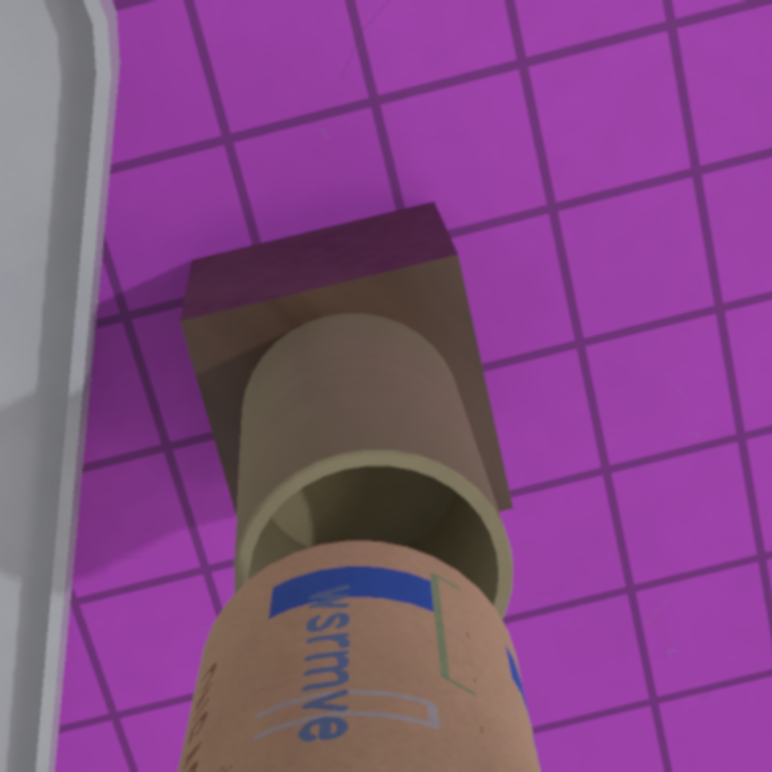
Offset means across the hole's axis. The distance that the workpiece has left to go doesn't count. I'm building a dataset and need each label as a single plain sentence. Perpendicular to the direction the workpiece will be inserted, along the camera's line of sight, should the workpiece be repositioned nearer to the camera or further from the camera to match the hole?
It should be repositioned further from the camera.
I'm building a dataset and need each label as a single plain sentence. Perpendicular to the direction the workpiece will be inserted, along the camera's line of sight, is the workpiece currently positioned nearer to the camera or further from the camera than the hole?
It is positioned nearer to the camera.
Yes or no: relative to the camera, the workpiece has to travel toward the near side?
No
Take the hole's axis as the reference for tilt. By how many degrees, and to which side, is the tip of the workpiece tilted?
3° to the right
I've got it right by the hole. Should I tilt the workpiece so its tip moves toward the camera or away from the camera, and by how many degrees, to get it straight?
Tip toward the camera, 3°
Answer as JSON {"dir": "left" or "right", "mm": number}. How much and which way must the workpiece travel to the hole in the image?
{"dir": "right", "mm": 3}
